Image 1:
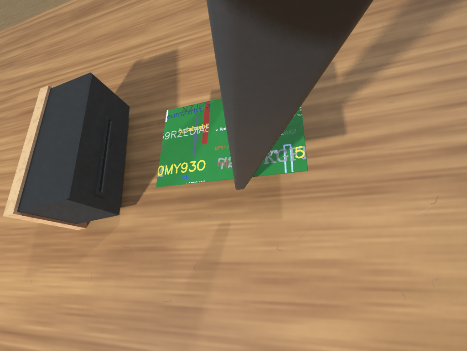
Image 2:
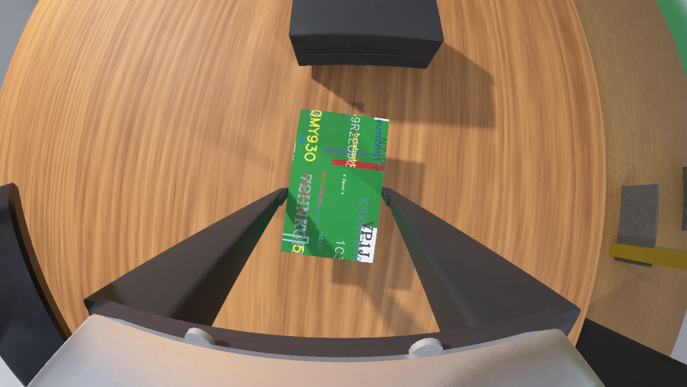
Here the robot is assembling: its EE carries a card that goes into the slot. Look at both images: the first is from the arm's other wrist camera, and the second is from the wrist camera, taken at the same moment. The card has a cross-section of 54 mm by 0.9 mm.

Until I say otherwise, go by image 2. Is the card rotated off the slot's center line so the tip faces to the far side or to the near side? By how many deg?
1 deg to the far side
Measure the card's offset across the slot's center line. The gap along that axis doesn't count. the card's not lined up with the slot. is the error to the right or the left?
to the left
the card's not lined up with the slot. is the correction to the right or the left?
to the right
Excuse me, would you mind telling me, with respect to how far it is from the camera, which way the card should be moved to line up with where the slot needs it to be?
Nearer the camera
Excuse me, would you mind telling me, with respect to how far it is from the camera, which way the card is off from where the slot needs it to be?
Too far from the camera
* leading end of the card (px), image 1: [162, 146]
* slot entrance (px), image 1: [105, 153]
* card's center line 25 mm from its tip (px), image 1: [197, 140]
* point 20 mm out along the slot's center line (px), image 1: [130, 146]
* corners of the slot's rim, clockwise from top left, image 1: [109, 120], [111, 121], [101, 190], [99, 190]
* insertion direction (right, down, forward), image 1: [-0.94, 0.21, 0.25]
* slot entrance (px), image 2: [352, 52]
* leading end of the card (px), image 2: [344, 113]
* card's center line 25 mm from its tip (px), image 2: [339, 153]
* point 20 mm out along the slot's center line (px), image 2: [352, 79]
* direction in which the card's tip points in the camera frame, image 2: [0.12, -0.99, 0.04]
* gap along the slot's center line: 41.7 mm
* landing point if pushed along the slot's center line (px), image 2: [344, 55]
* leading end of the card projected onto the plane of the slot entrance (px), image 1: [108, 161]
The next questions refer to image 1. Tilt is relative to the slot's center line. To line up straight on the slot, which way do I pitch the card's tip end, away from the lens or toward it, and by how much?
Toward the lens, 5°
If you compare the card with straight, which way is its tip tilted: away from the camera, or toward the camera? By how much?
Away from the camera, 5 degrees
